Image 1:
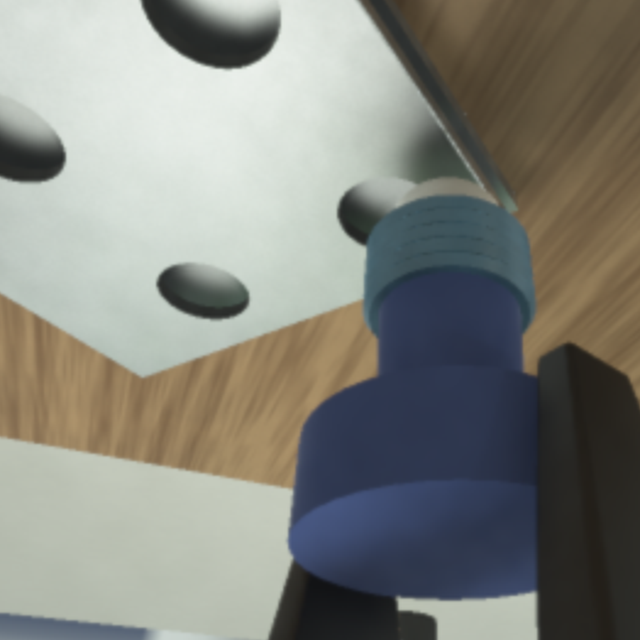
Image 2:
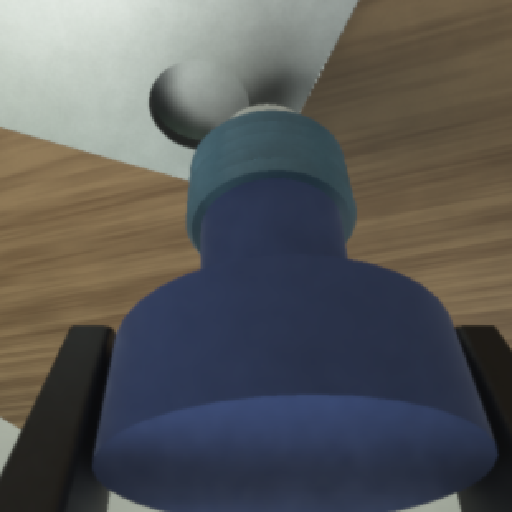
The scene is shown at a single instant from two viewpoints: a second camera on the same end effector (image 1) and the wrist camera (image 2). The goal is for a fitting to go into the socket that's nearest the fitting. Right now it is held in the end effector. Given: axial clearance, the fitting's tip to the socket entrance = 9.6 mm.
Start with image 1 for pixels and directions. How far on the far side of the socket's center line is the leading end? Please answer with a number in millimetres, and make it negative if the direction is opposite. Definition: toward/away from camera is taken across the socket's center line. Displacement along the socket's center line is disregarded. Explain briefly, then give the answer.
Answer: Image 1: leading end at (446, 217), socket at (389, 216)
Image 2: leading end at (264, 146), socket at (199, 108)
Let g be the gap along the axis, d the offset away from image 1's camera, and s the offset to the right in image 1
s ≈ 13.4 mm
In image 1 it looks -0.8 mm out along the axis: 0.71 g + 0.7 d - 0.04 s = -0.8
In image 2 it looks 16.8 mm across the axis (right is positive): -0.66 d + 0.75 s = 16.8
Solving: g = 9.7 mm, d = -10.2 mm
Answer: -10.2
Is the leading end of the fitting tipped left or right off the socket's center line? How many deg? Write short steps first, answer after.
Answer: Leading end at (446, 217)
50 mm back along its center line: (451, 412)
If it were straight, that would be at (446, 415)
The difference has a component of 5.1 px right
At about 5.47 px/mm, that's 5.1 / 5.47 = 0.9 mm
Its tail end leans asin(0.9 / 50) = 1° that way, so its leading end points left
Answer: 1° left
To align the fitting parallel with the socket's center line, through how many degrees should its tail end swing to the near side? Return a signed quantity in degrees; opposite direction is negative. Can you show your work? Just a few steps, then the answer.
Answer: Leading end at (446, 217)
50 mm back along its center line: (451, 412)
If it were straight, that would be at (446, 415)
The difference has a component of 3.4 px to the near side
At about 2.68 px/mm, that's 3.4 / 2.68 = 1.3 mm
Its tail end leans asin(1.3 / 50) = 1° that way, so its leading end points to the far side
Answer: -1
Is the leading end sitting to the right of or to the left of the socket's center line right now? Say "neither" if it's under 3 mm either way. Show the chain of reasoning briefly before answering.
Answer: Leading end at (446, 217), socket at (389, 216)
Gap along the axis ≈ 9.6 mm
Pushed straight in, it lands at (447, 187)
Its miss has a component of 56.7 px right
Scale that way ≈ 4.23 px/mm
Offset = 56.7 / 4.23 = 13.4 mm
Answer: Right
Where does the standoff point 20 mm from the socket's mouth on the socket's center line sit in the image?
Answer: (384, 281)
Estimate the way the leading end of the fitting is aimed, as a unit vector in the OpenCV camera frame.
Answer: [0.00, -0.81, 0.58]
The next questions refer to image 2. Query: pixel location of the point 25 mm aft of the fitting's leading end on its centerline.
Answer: (270, 219)
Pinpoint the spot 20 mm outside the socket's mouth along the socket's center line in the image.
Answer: (192, 158)
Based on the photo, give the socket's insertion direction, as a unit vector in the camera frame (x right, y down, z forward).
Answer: [0.03, -0.75, 0.66]
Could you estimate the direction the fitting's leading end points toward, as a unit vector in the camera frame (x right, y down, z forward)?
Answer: [0.00, -0.75, 0.66]
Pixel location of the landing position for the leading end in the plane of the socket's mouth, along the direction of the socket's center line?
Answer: (264, 123)
